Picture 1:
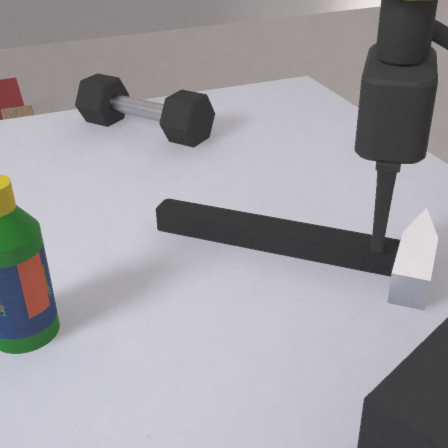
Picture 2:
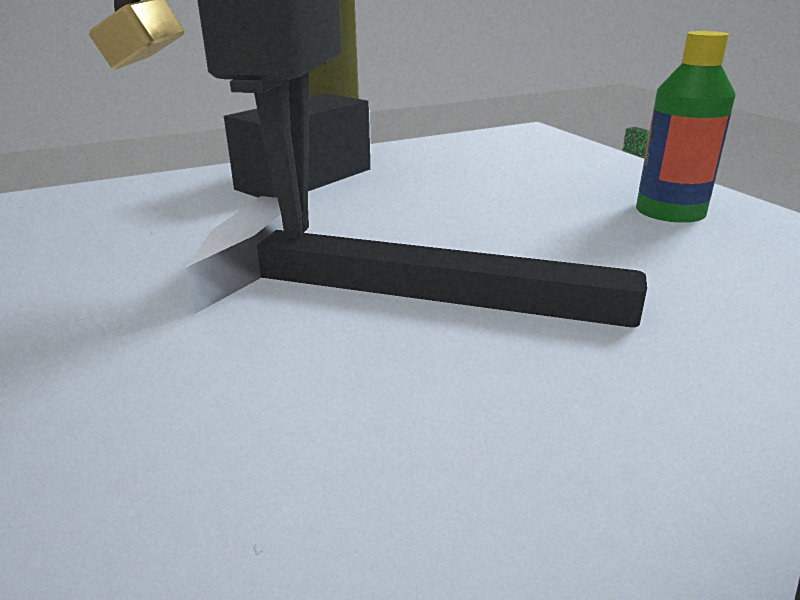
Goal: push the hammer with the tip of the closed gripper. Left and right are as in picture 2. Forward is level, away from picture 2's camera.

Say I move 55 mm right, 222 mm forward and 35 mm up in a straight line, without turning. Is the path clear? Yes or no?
Yes
